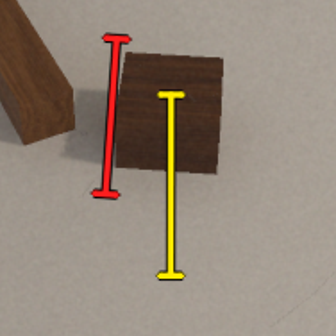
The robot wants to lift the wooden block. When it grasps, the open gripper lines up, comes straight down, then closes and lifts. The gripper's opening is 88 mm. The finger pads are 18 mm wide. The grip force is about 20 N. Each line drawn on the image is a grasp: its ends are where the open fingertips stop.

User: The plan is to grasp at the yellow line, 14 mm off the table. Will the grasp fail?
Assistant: Yes
